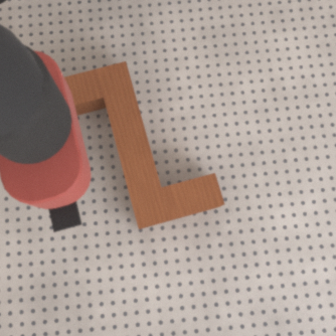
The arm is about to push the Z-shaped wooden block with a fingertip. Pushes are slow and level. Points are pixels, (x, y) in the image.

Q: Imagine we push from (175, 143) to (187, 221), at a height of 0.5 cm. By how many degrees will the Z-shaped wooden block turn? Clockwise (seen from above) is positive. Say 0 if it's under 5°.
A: 12
